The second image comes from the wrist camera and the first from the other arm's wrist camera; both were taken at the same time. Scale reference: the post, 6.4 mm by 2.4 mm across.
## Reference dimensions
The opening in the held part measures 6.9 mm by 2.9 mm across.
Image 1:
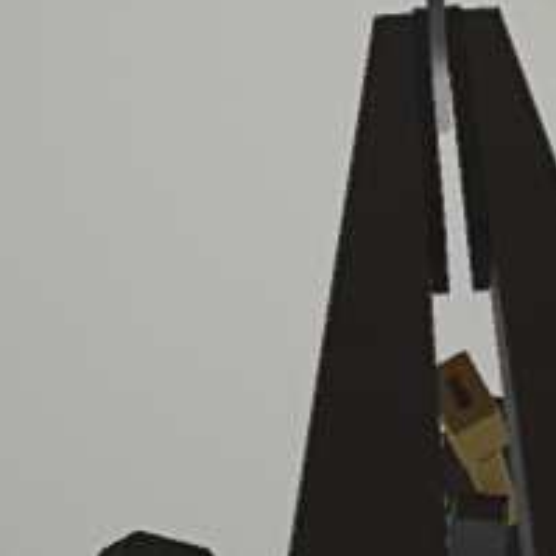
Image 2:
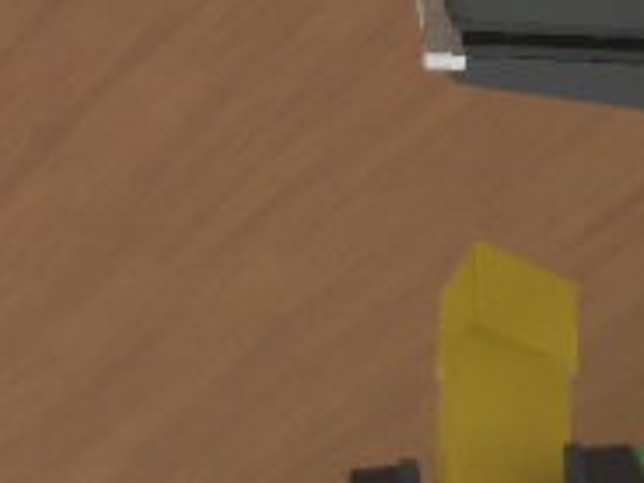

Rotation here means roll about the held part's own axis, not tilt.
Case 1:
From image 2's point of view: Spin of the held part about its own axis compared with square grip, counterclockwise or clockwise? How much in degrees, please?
32° clockwise
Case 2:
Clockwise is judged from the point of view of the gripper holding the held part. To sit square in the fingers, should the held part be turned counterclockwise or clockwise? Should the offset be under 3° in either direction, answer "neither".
Counterclockwise
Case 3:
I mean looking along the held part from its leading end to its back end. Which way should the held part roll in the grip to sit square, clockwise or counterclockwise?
Clockwise
